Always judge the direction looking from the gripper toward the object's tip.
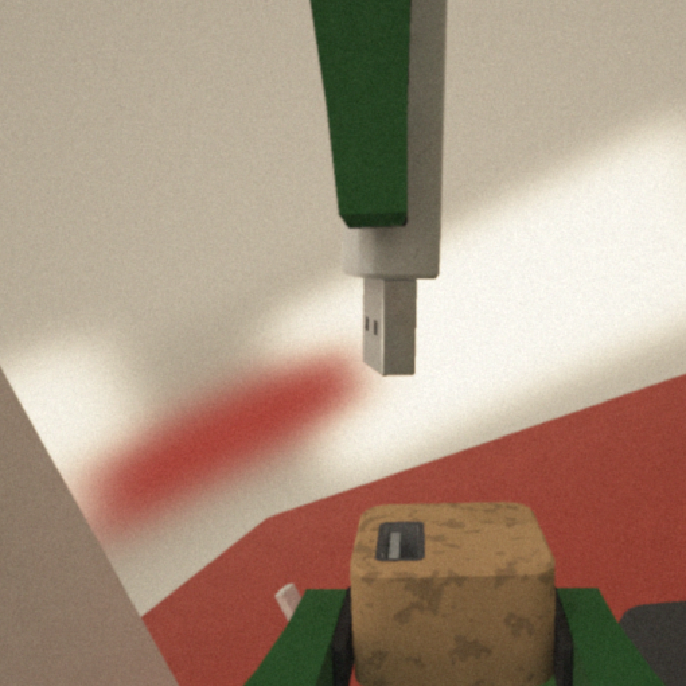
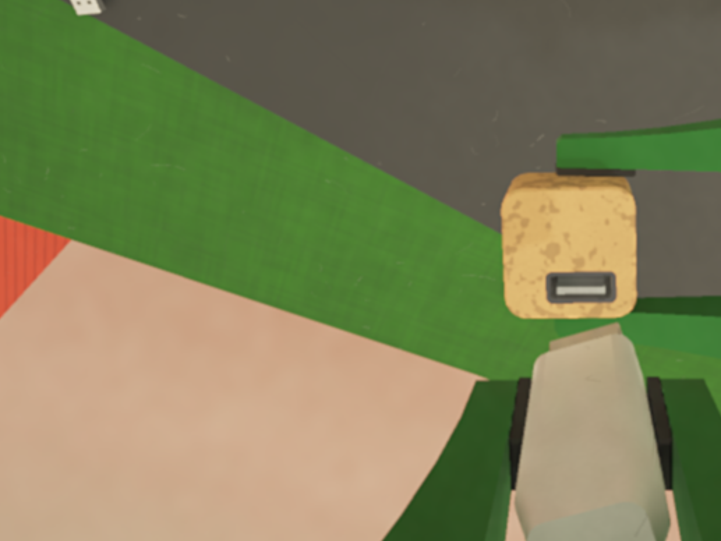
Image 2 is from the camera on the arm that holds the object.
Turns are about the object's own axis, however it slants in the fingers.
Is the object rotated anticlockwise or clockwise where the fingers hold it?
anticlockwise
